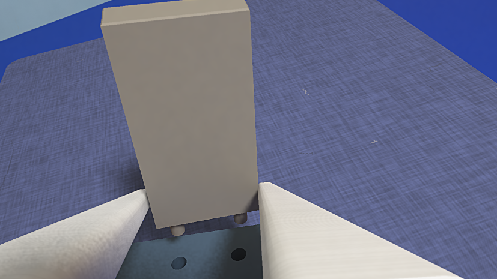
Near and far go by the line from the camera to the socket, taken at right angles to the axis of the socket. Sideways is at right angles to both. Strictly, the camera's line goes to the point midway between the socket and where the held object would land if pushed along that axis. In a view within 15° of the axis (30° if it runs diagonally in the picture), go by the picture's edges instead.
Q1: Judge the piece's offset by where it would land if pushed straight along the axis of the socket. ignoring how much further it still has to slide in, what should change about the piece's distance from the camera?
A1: make it closer
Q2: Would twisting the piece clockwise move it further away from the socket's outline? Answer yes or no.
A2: No
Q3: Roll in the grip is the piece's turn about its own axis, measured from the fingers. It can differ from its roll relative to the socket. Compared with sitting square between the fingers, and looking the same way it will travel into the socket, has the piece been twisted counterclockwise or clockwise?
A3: counterclockwise
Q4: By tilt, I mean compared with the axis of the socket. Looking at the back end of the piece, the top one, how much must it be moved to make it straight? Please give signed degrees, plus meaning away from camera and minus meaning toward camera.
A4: +4°
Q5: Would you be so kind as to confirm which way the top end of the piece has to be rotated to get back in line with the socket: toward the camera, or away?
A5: Away
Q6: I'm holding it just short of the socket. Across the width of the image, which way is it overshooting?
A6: To the right.
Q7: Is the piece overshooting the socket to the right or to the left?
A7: right
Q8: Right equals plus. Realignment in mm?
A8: -4.1 mm
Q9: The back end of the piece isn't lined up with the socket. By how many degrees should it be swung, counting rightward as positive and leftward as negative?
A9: -7°
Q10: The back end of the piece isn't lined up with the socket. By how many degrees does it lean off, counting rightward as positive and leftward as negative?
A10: +7°
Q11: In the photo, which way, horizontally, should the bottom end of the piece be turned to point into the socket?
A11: Right
